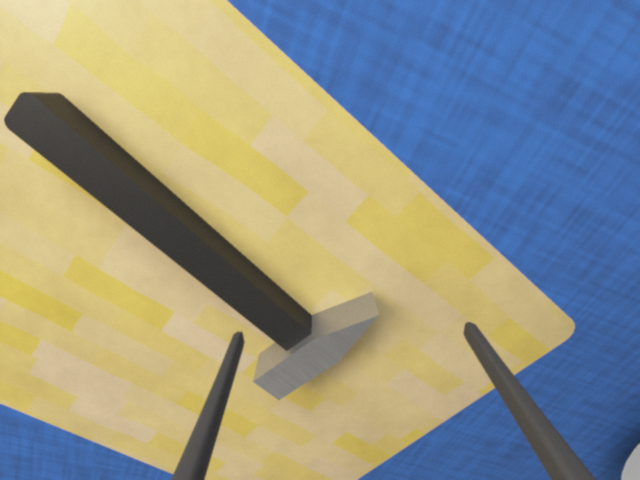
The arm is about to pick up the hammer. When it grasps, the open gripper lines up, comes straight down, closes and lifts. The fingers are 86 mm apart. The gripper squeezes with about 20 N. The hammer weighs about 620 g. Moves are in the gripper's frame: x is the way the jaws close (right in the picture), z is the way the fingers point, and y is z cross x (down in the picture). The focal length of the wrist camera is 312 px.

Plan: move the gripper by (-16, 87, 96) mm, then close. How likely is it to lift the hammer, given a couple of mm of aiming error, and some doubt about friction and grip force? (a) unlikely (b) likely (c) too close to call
c

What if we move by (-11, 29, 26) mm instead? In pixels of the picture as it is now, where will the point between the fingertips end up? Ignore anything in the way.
(325, 342)

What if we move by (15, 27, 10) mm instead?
(385, 362)

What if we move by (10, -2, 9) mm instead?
(374, 312)

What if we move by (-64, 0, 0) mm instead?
(189, 339)
